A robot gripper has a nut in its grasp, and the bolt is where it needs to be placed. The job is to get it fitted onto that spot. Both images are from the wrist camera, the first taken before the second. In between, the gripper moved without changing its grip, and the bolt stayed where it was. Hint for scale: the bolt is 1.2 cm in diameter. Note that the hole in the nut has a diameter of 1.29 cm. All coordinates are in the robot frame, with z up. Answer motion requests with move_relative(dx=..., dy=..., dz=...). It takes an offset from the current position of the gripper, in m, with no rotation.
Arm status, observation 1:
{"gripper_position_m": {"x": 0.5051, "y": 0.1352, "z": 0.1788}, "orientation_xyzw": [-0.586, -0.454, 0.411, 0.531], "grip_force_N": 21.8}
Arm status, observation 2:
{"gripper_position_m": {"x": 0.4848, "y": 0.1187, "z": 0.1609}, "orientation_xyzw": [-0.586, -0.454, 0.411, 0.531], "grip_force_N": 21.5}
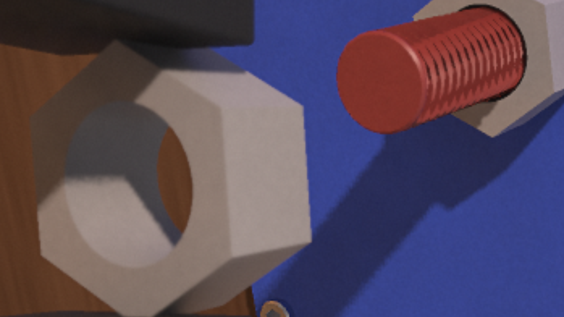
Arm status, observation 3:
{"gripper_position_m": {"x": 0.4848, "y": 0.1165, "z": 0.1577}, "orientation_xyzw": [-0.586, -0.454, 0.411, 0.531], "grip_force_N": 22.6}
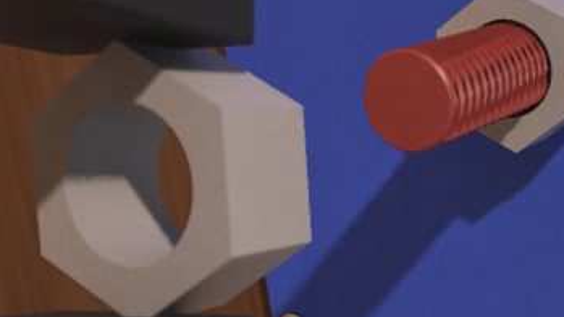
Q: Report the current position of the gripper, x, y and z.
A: {"x": 0.4848, "y": 0.1165, "z": 0.1577}
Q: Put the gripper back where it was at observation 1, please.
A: move_relative(dx=0.0203, dy=0.0187, dz=0.0211)
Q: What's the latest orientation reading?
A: [-0.586, -0.454, 0.411, 0.531]
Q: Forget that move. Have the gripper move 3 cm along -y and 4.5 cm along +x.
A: move_relative(dx=0.0450, dy=-0.0300, dz=0.0000)
